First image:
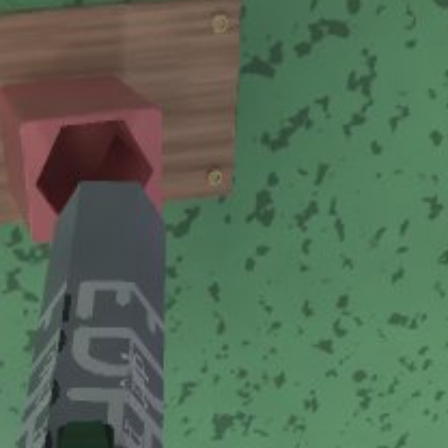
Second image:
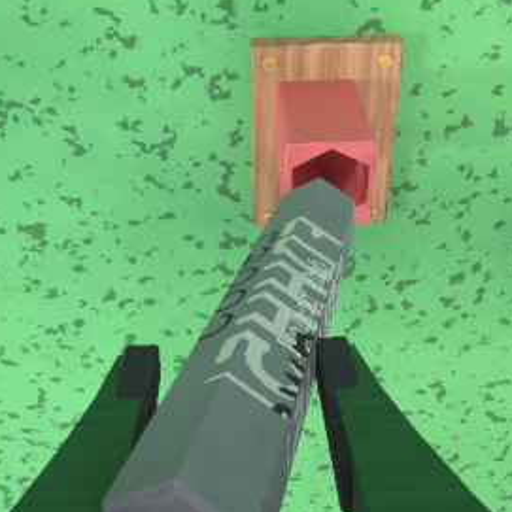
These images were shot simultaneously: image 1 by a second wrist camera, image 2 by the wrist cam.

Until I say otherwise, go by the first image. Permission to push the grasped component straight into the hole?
No. Tilt the grasped component's back end 16 deg right and 17 deg toward the top of the picture, pivoting on its tip. Move the grasped component 4.6 mm toward the top of the picture. Then guide it straight in.
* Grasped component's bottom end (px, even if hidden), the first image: (110, 220)
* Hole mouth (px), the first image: (95, 177)
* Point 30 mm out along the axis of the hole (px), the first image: (135, 227)
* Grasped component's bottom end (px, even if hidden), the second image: (319, 214)
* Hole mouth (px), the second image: (330, 185)
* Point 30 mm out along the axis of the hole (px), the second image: (347, 260)
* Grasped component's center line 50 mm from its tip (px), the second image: (280, 306)
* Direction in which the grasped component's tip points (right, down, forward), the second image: [0.24, -0.21, 0.95]
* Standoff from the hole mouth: 12.7 mm
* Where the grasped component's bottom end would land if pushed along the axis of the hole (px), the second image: (313, 185)
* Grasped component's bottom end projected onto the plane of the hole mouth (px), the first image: (95, 199)
